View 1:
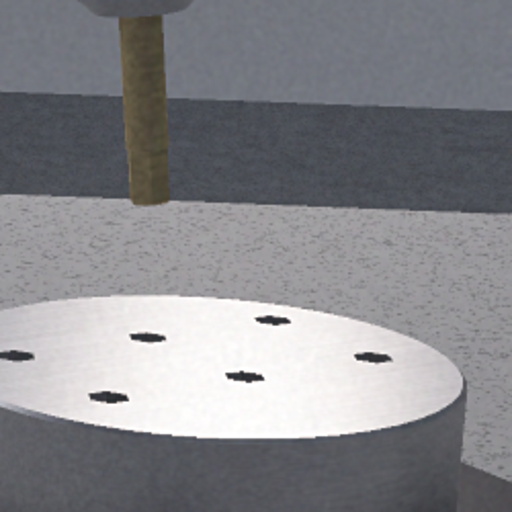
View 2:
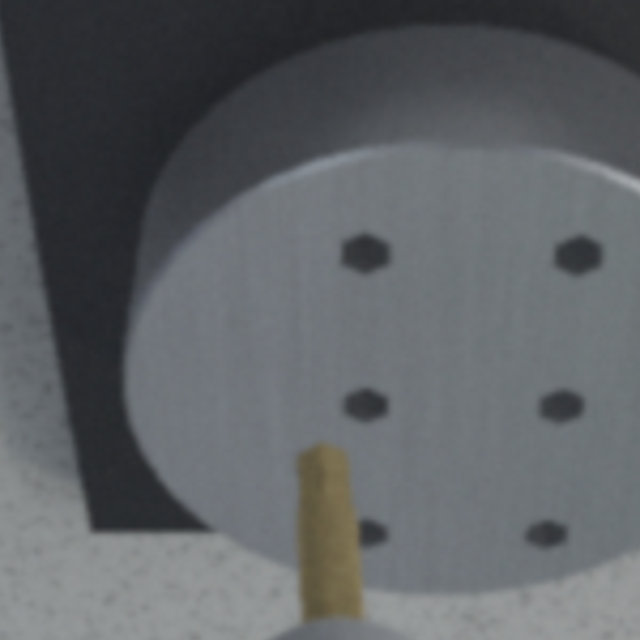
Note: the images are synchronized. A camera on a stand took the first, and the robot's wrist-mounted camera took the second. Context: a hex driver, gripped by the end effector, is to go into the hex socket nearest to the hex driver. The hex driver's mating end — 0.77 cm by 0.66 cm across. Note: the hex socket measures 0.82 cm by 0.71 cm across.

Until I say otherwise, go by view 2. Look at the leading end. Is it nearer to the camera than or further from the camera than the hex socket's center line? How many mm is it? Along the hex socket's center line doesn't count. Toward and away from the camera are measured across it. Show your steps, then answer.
View 2: leading end at (322, 461), hex socket at (364, 254)
View 1: leading end at (150, 202), hex socket at (108, 397)
Let g be the gap along the axis, d the offset away from view 2's camera, and s the offset to the right in view 2
s ≈ -5.1 mm
In view 2 it looks 26.9 mm out along the axis: 0.66 g + 0.75 d + 0.01 s = 26.9
In view 1 it looks 35.1 mm out along the axis: 0.96 g + 0.16 d + 0.23 s = 35.1
Solving: g = 37.3 mm, d = 3.1 mm
Answer: Further, 3.1 mm
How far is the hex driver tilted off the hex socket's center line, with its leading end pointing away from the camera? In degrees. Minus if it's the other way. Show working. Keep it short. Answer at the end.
If it were straight, the hex driver would be seen about 48° from end-on
It's seen about 43° from end-on
Its back end leans 48 - 43 = 5° nearer to the camera, so its leading end points further from the camera
Answer: 5
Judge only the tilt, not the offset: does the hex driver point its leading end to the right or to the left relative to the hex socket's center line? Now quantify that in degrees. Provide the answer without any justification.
Left, 4 degrees
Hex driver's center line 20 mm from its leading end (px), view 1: (144, 91)
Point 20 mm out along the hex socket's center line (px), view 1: (114, 291)
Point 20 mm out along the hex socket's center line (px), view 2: (363, 351)
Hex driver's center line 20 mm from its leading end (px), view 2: (329, 573)
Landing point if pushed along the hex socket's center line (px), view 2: (328, 269)
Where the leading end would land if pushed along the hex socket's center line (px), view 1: (138, 402)
